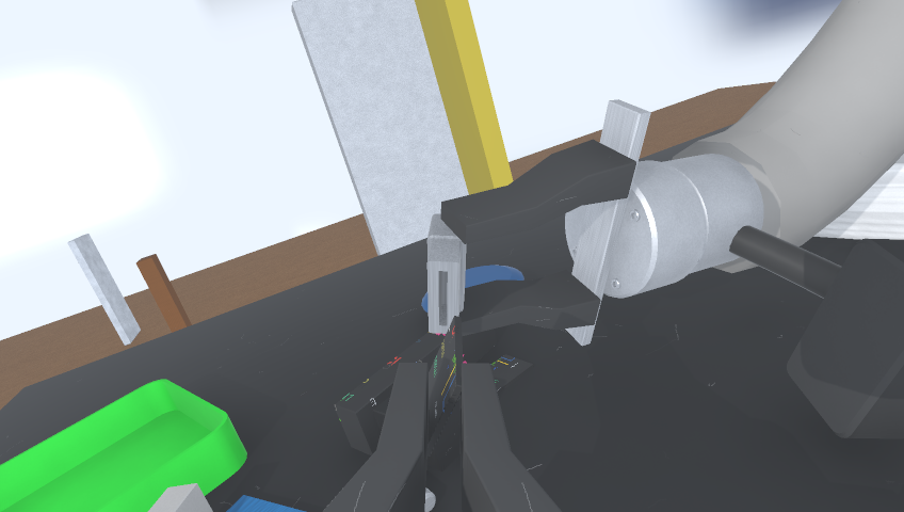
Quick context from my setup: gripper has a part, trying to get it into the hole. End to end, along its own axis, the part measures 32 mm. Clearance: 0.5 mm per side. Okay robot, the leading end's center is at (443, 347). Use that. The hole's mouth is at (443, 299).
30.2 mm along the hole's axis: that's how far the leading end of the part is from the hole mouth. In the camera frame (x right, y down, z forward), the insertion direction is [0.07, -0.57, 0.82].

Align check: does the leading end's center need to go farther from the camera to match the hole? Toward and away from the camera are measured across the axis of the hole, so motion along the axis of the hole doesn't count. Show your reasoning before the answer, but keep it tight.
Leading end at (443, 347), hole at (443, 299)
Gap along the axis ≈ 30.2 mm
Pushed straight in, it lands at (450, 287)
Its miss has a component of 12.4 px closer to the camera
Scale that way ≈ 2.21 px/mm
Offset = 12.4 / 2.21 = 5.6 mm
Final answer: Yes

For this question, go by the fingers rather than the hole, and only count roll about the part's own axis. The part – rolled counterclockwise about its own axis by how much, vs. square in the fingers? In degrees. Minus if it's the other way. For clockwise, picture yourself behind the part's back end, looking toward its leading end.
-20

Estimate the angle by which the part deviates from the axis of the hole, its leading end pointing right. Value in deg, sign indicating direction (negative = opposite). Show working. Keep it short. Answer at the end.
Leading end at (443, 347)
30 mm back along its center line: (442, 416)
If it were straight, that would be at (434, 430)
The difference has a component of 6.4 px right
At about 3.95 px/mm, that's 6.4 / 3.95 = 1.6 mm
Its back end leans asin(1.6 / 30) = 3° that way, so its leading end points left
Final answer: -3

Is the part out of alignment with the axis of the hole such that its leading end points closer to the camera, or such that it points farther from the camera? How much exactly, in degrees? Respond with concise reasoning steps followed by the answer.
If it were straight, the part would be seen about 44° from end-on
It's seen about 35° from end-on
Its back end leans 44 - 35 = 9° closer to the camera, so its leading end points farther from the camera
Final answer: Farther, 9 degrees

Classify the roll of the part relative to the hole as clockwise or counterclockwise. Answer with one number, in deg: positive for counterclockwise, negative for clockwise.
-20

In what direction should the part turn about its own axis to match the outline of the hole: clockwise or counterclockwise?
Counterclockwise
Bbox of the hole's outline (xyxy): [438, 271, 447, 325]
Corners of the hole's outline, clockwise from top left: (438, 271), (447, 271), (447, 325), (439, 325)
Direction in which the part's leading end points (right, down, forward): [0.00, -0.43, 0.90]
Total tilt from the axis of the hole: 10 degrees
